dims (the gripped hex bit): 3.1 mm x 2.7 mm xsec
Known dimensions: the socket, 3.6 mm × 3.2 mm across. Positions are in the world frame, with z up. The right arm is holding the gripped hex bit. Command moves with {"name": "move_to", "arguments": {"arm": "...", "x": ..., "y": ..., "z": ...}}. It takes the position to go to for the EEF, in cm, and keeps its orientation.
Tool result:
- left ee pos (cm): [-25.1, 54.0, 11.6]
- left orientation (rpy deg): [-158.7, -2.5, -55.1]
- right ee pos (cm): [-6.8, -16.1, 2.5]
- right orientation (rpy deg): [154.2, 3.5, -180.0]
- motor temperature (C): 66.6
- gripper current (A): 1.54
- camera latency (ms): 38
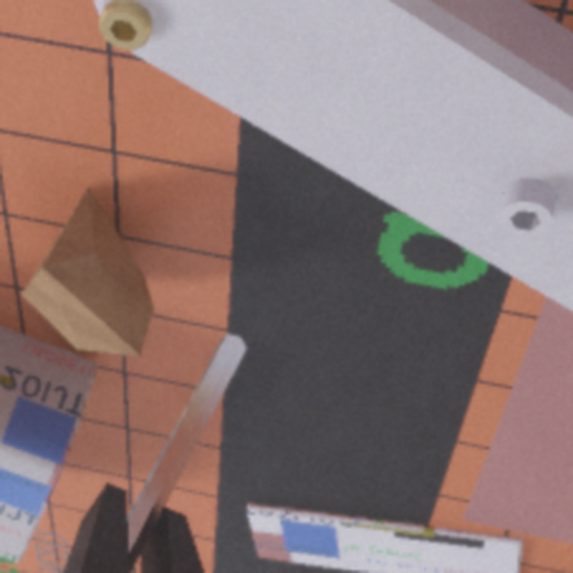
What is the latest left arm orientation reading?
[-158.7, -2.5, -55.1]

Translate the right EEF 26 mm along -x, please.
{"name": "move_to", "arguments": {"arm": "right", "x": -9.4, "y": -16.1, "z": 2.5}}
